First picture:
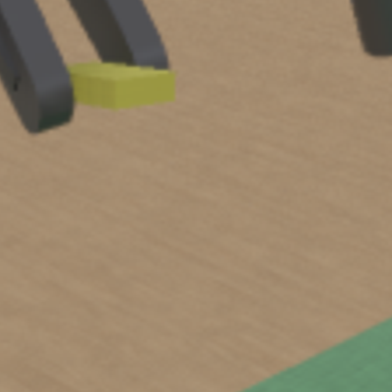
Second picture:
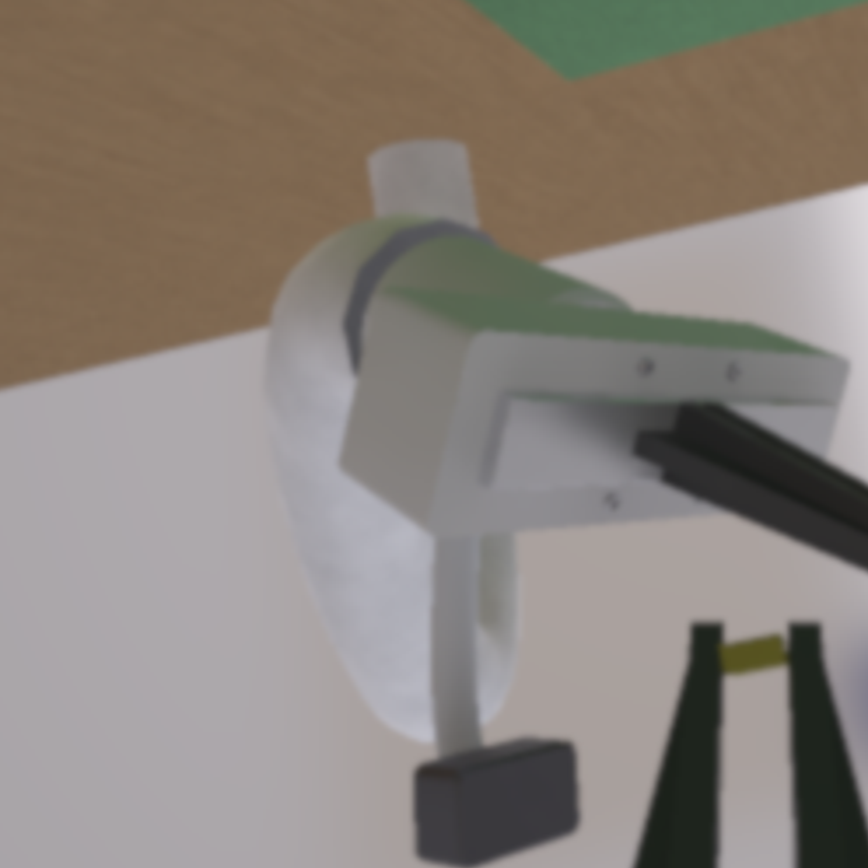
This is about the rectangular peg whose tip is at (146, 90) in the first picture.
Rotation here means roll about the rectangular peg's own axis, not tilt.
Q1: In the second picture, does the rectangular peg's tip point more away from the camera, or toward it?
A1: Away

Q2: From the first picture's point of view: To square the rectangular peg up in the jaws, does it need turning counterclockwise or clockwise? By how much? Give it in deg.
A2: Counterclockwise, 10.7°

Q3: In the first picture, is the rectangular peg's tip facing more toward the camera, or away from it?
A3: Toward
